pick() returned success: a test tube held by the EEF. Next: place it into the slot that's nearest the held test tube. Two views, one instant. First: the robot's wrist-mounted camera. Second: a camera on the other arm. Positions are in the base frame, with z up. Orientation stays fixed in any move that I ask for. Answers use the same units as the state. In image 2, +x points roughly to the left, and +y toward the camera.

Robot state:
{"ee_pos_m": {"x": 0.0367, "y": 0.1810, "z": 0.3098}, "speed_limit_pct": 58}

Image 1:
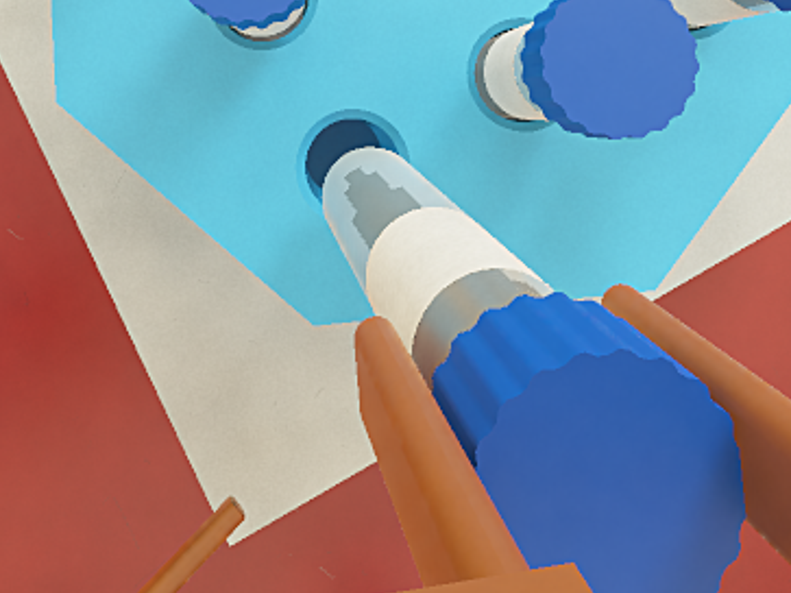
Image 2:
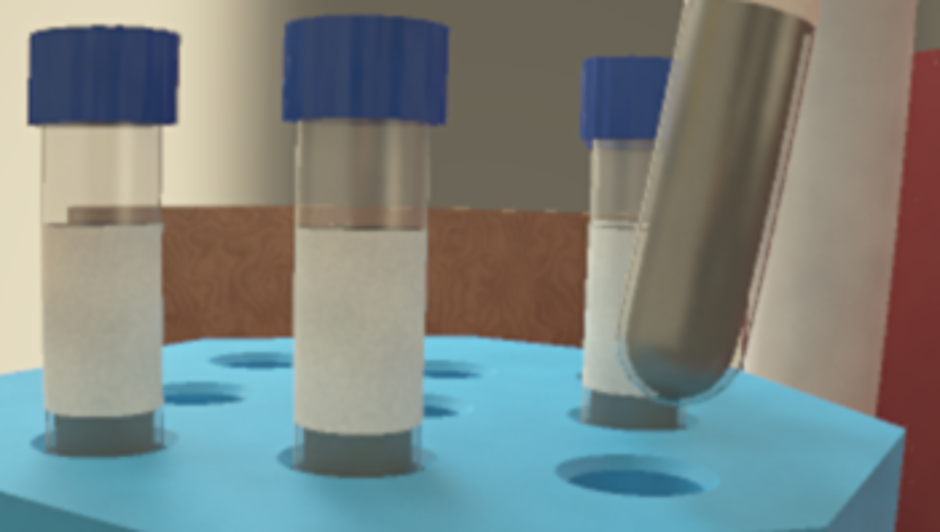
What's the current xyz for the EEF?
{"x": 0.0367, "y": 0.1810, "z": 0.3098}

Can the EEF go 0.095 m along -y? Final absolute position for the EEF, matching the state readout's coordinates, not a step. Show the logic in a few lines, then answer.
Now at {"x": 0.0367, "y": 0.1810, "z": 0.3098}
Move by {"x": 0.0000, "y": -0.0950, "z": 0.0000}
x: 0.0367 + 0.0000 = 0.0367
y: 0.1810 - 0.0950 = 0.0860
z: 0.3098 + 0.0000 = 0.3098
=> {"x": 0.0367, "y": 0.0860, "z": 0.3098}
